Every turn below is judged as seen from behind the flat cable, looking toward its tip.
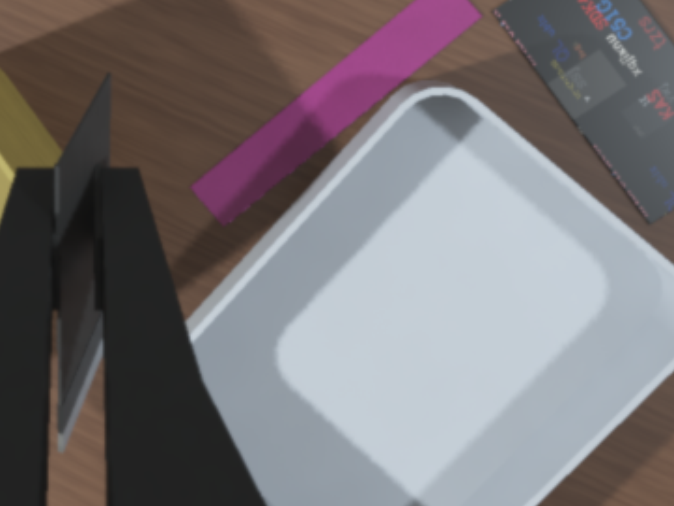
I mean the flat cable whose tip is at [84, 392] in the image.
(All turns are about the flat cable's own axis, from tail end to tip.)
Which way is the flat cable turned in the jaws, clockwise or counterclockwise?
clockwise
